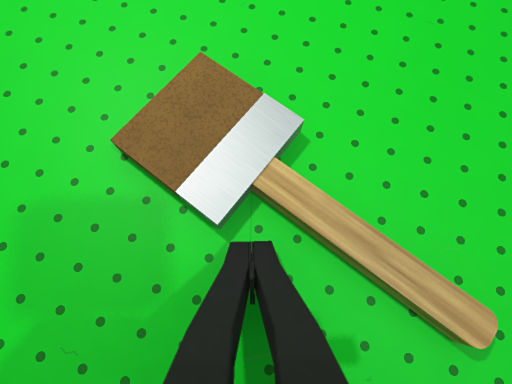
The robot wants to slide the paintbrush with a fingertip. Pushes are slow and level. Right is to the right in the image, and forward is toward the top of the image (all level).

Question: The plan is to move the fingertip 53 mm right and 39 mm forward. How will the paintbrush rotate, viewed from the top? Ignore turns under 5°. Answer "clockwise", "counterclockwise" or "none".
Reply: counterclockwise

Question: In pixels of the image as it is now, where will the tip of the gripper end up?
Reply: [353, 175]

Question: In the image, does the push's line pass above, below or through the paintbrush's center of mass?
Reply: Below it

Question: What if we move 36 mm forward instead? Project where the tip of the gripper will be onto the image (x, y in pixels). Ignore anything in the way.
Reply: [251, 182]
